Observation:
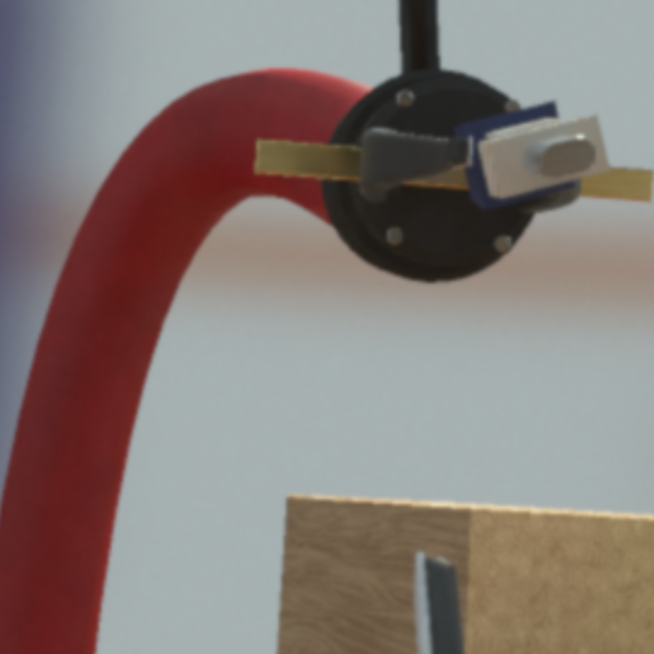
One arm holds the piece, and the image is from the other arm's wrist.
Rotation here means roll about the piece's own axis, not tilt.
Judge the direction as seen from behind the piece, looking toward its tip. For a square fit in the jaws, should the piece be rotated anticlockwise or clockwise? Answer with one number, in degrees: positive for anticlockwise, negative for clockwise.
+19

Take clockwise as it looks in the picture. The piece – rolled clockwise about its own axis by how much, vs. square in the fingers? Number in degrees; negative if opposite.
-19

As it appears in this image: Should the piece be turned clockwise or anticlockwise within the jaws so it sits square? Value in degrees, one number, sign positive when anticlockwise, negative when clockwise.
-19
